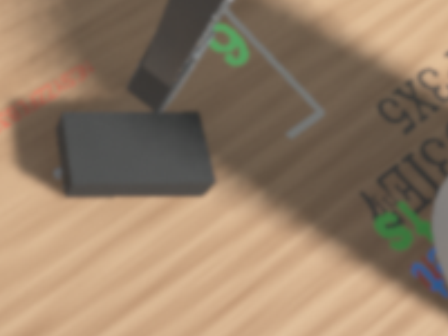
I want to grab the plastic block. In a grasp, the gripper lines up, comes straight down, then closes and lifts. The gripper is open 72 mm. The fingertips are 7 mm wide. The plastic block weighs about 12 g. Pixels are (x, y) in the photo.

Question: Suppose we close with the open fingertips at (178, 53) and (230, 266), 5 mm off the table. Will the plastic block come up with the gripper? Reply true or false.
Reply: true
